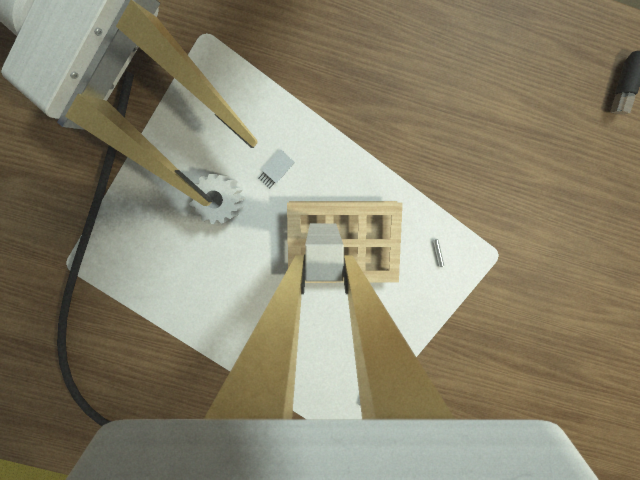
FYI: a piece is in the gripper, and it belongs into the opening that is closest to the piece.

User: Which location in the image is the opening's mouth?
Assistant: [313, 227]
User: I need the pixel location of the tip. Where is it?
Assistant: [322, 236]
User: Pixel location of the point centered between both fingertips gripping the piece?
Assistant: [324, 258]
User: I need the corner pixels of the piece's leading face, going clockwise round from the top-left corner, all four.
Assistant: [310, 224], [335, 224], [335, 247], [310, 247]
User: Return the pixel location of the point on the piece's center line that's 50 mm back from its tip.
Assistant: [323, 249]
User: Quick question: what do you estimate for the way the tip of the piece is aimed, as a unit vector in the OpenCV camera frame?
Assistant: [0.00, -0.19, 0.98]
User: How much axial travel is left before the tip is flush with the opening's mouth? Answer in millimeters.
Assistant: Unclear when looking along the axis: roughly 18 to 47 mm. A side view would settle it.
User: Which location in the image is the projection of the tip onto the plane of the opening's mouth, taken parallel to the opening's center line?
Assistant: [322, 231]
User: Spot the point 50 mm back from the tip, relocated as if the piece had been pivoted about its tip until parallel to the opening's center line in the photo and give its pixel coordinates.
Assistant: [323, 249]
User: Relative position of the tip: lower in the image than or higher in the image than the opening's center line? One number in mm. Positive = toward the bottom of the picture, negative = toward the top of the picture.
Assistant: +3.7
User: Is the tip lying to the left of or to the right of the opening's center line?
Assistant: right
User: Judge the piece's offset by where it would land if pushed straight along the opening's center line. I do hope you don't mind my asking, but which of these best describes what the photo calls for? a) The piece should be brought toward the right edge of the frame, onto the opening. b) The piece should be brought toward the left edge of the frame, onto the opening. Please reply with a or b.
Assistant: b
